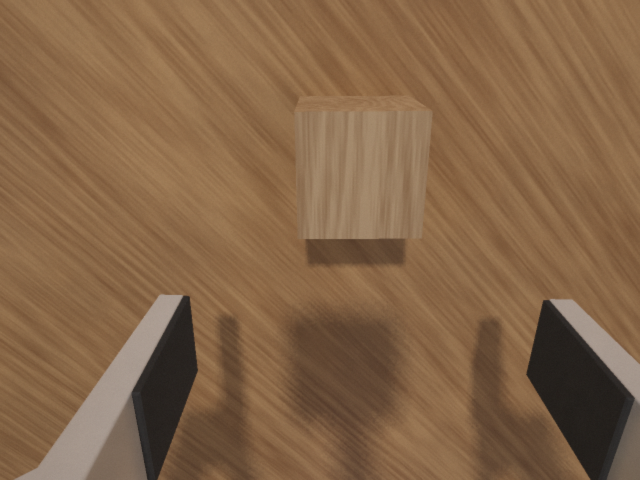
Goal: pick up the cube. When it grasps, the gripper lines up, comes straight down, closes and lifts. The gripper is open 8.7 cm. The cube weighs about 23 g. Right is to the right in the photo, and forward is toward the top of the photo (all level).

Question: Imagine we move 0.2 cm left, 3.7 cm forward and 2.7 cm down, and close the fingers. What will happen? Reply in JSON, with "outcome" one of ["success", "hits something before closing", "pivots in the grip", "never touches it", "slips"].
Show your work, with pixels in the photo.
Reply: Open fingertips: (196, 166) and (509, 170)
Their height above the table: 2.2 cm
Way in: clear.
The fingers overlap it by 1.1 cm from their tips.
Width at the pads: 3.3 cm
Once gripped, the pads press on it head-on.
Weight: about 23 g
Center of mass: (356, 162), 0.0 cm horizontally from the middle of where it's gripped
The pads can hold that.
Answer: {"outcome": "success"}

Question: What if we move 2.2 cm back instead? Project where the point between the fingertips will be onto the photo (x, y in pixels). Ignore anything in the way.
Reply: (361, 403)

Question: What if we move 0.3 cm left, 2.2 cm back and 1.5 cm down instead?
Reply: (346, 367)
